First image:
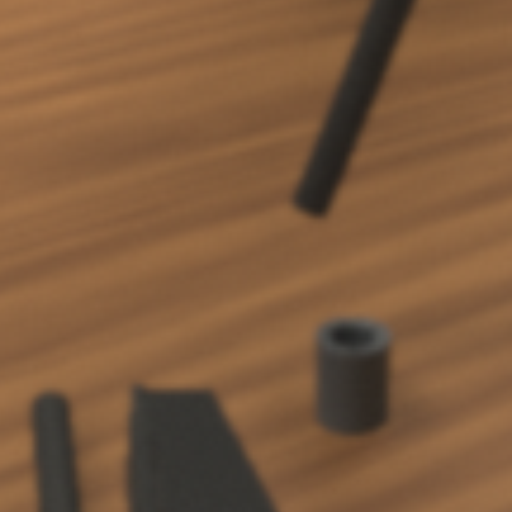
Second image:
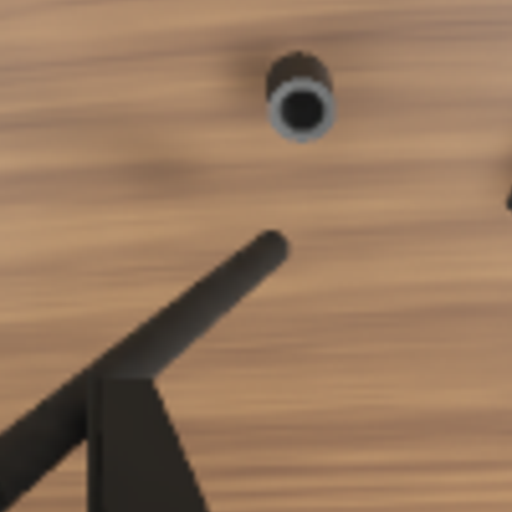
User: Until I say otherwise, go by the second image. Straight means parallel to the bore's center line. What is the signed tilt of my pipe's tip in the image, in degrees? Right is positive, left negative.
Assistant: 14°
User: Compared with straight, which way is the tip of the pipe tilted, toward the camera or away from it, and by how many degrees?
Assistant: Away from the camera, 15°
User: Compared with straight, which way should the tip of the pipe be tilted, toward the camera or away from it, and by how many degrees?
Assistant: Toward the camera, 15°
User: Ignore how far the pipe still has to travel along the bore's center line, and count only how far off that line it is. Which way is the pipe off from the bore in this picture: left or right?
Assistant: left
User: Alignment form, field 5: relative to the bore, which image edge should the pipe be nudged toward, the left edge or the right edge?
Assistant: Right edge
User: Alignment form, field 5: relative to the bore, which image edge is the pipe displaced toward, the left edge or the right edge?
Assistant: Left edge
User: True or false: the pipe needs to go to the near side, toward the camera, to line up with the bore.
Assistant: True
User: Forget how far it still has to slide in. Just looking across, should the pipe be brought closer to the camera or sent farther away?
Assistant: closer
